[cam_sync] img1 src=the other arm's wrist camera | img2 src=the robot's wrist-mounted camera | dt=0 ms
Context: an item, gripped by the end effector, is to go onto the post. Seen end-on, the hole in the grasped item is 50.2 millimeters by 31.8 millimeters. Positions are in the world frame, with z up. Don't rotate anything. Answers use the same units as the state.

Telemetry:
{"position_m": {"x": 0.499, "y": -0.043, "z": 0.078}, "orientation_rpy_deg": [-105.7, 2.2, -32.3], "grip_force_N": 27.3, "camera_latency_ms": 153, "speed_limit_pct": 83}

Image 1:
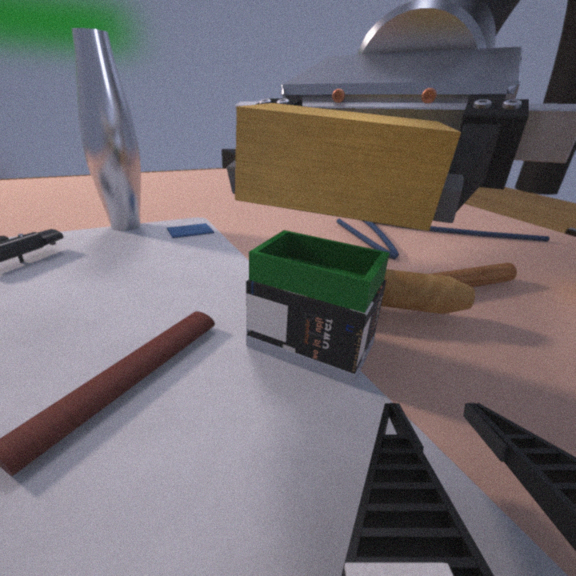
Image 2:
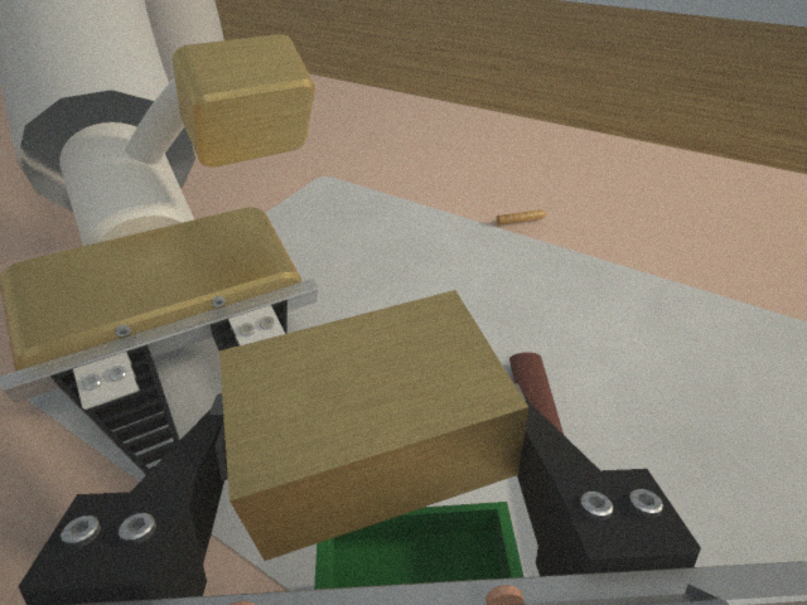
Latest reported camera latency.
153 ms
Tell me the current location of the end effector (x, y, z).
{"x": 0.499, "y": -0.043, "z": 0.078}
